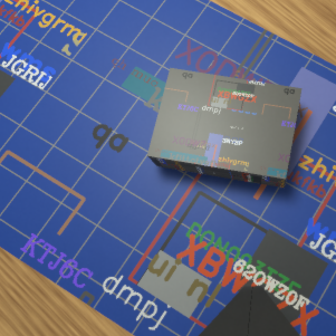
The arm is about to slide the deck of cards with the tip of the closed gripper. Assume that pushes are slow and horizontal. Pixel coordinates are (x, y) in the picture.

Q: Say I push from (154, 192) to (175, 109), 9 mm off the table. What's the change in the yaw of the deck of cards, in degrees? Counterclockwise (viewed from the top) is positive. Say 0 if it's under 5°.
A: -33
